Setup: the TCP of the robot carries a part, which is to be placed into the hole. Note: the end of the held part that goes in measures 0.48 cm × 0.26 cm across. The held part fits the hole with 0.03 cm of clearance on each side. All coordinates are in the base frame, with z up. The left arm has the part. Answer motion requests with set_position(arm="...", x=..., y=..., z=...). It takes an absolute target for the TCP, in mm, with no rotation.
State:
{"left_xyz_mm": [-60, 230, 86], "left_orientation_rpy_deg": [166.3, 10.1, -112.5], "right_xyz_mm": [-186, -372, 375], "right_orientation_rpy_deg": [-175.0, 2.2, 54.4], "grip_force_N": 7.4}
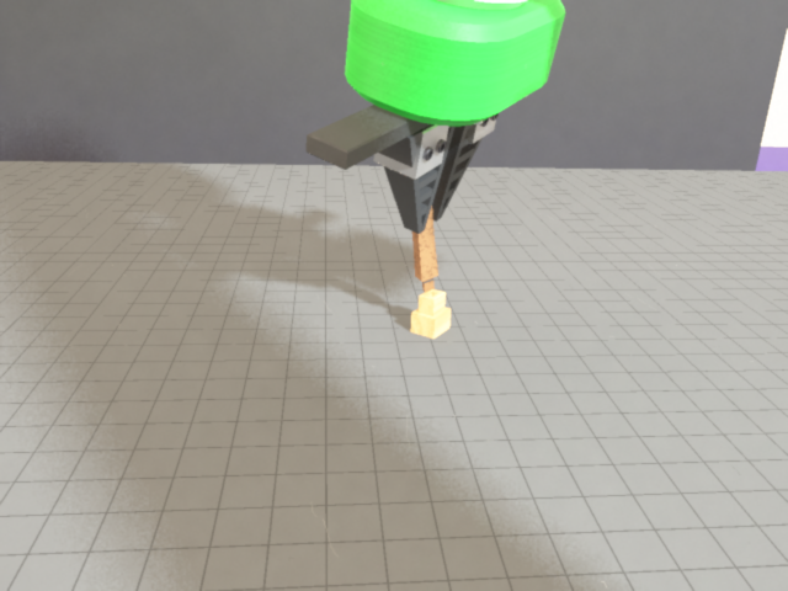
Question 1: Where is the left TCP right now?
[-60, 230, 86]
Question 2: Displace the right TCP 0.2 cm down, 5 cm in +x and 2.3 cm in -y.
set_position(arm="right", x=-136, y=-395, z=373)
